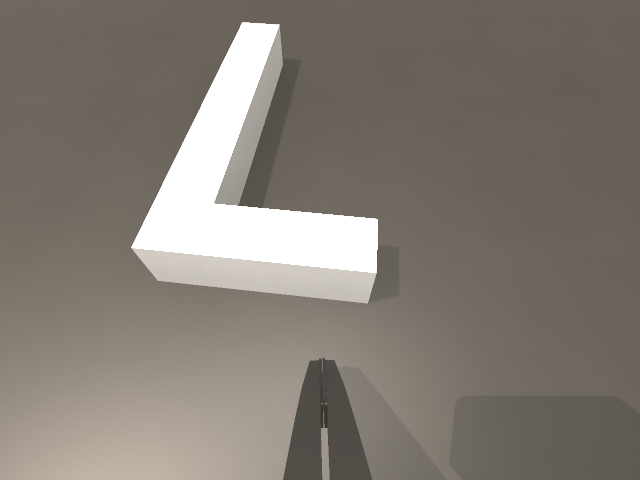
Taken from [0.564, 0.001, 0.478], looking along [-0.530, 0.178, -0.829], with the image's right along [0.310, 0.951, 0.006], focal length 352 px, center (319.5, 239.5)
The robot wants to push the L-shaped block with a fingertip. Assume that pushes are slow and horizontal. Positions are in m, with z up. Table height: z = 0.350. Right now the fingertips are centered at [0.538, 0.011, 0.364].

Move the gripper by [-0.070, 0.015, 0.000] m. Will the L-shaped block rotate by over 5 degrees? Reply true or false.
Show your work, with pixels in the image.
The push goes from [322, 368] to [303, 195].
In the image, it goes mostly up.
The center of mass is at [244, 156].
The push's line passes right of the center of mass.
Pushing up, right of the center of mass, turns it counterclockwise.
Answer: true
